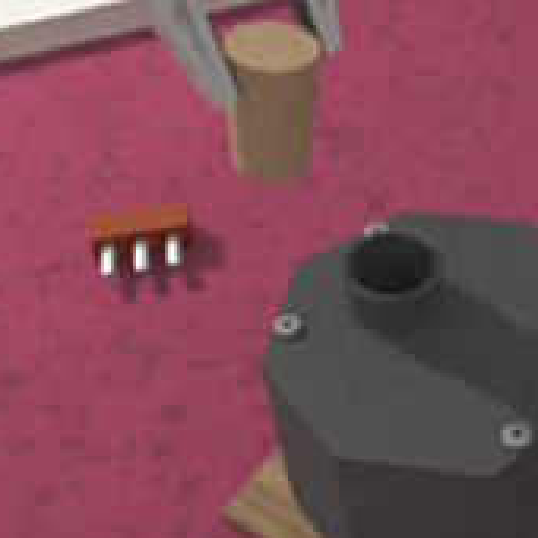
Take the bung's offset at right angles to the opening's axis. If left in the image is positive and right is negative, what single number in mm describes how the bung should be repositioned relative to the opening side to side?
-27.8 mm
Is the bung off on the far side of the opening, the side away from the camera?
Yes
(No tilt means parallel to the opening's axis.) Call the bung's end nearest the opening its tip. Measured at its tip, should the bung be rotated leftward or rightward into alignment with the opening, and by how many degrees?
Rightward, 9°
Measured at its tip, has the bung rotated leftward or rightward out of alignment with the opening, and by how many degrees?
Leftward, 9°
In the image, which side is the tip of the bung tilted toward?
Left
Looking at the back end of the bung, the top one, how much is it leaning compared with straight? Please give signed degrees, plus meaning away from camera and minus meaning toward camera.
+3°
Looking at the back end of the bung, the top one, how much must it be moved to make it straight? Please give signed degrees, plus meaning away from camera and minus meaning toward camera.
-3°
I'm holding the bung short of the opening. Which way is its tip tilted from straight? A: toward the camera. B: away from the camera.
A
